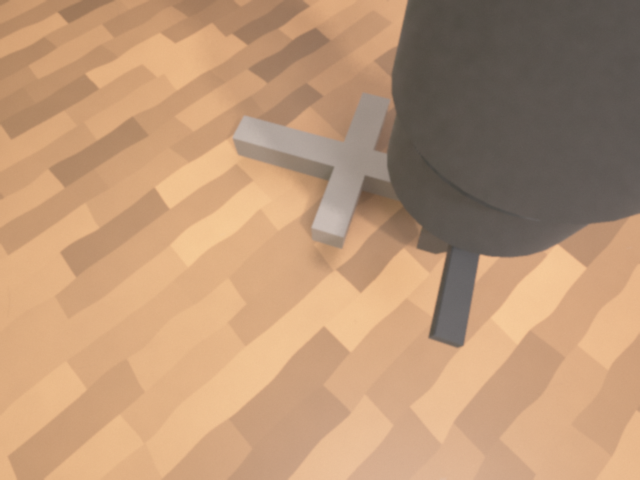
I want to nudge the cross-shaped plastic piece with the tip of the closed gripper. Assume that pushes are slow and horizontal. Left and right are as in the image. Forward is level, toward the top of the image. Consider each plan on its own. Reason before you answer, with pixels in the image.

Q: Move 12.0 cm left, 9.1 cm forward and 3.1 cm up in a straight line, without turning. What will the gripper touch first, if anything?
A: Path of the gripper's tip: (427, 246) to (196, 66)
Height above the table: 1.2 cm to 4.3 cm
Nothing is in the way.
Answer: Nothing

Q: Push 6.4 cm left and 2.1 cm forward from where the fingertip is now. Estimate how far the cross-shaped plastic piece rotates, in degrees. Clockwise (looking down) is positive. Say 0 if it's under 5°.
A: Center of mass: (352, 166)
Path: (427, 246) to (303, 209)
Looking along the push, its line passes 3.7 cm left of the center of mass.
Pushing on the left turns it clockwise.
Answer: 26

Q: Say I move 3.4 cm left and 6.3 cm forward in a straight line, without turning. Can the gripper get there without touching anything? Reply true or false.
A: Path of the gripper's tip: (427, 246) to (355, 145)
Height above the table: 1.2 cm to 1.2 cm
After 3.7 cm, a finger hits the cross-shaped plastic piece at (380, 179).
Answer: false

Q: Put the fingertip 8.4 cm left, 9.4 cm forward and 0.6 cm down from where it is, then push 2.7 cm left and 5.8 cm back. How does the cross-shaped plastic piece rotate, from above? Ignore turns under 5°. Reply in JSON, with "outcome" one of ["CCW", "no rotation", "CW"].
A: Center of mass: (352, 166)
Path: (273, 111) to (220, 191)
Looking along the push, its line passes 6.2 cm right of the center of mass.
Pushing on the right turns it counterclockwise.
Answer: {"outcome": "CCW"}

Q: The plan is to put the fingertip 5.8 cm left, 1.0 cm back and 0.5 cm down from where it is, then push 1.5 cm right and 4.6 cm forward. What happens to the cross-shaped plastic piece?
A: Center of mass: (352, 166)
Path: (313, 269) to (341, 192)
Looking along the push, its line passes 0.1 cm left of the center of mass.
That leaves almost no lever to turn it.
Answer: It slides along with almost no turn.

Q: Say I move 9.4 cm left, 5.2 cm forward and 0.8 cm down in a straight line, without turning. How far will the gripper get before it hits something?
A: Path of the gripper's tip: (427, 246) to (253, 170)
Height above the table: 1.2 cm to 0.4 cm
After 3.7 cm, a finger hits the cross-shaped plastic piece at (351, 211).
Answer: About 3.7 cm
